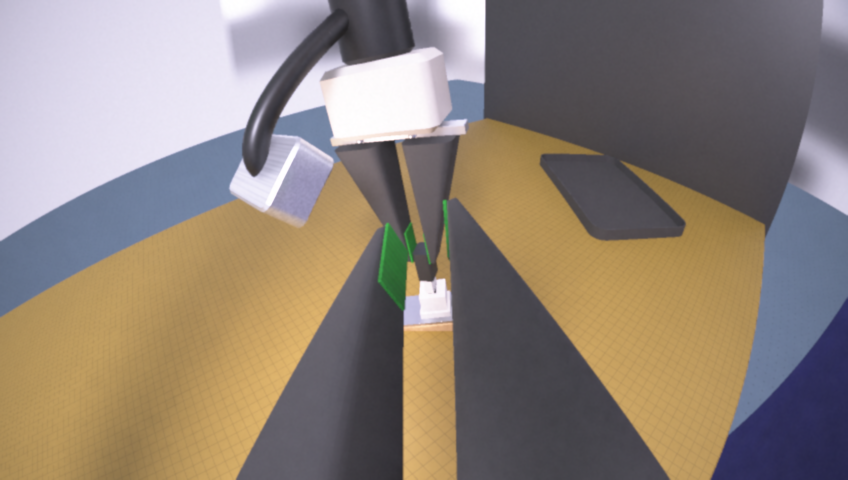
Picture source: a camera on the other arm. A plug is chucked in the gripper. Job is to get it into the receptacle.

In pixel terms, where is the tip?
[431, 288]
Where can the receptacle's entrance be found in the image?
[432, 288]
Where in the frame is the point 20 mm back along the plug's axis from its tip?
[427, 270]
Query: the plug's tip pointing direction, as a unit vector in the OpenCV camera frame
[0.17, 0.82, 0.55]
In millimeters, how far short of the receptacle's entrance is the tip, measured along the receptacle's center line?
3.7 mm
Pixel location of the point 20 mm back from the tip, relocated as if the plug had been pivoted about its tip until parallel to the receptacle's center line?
[427, 270]
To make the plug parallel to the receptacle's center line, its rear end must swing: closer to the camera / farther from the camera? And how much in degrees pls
0°
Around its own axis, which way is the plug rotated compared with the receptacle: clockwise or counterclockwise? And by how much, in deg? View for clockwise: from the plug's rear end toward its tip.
14° clockwise
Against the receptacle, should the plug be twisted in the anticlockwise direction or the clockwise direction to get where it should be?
anticlockwise
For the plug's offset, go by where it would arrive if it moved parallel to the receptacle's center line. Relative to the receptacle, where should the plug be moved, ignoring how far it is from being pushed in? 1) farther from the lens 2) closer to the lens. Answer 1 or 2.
1
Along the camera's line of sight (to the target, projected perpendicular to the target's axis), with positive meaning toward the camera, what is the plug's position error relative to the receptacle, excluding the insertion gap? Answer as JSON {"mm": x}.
{"mm": 4.0}
